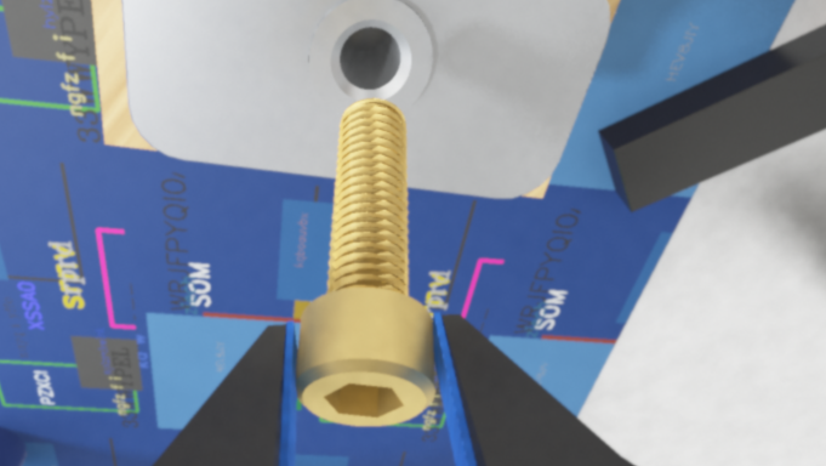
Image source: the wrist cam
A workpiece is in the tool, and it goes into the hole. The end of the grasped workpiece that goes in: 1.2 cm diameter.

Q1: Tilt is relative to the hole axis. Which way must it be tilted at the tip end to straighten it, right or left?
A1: left

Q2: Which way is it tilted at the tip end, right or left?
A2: right

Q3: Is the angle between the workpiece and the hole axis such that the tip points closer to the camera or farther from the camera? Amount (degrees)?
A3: closer, 16°

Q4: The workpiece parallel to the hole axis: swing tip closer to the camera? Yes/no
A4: no

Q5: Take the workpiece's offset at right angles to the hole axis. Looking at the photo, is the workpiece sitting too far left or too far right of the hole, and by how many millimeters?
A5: Too far left, 2 mm

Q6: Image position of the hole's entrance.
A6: (370, 62)

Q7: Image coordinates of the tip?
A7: (373, 123)

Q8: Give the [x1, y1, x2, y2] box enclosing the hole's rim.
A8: [339, 29, 401, 93]

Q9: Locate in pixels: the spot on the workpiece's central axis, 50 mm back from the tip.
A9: (365, 373)

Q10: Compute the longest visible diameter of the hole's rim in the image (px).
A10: 64 px

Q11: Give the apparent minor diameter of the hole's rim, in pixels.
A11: 61 px

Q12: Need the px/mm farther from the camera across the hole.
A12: 4.7

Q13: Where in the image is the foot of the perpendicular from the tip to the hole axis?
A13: (382, 121)

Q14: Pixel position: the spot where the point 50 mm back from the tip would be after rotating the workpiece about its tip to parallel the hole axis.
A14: (403, 298)

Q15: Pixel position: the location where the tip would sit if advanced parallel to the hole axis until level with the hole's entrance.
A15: (363, 64)
